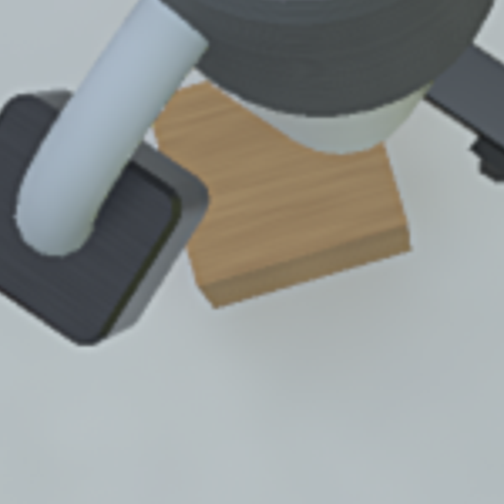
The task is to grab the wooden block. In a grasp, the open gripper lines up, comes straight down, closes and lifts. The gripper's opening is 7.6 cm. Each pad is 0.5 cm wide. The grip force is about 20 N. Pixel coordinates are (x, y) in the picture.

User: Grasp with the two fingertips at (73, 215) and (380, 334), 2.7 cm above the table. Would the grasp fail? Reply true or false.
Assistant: true
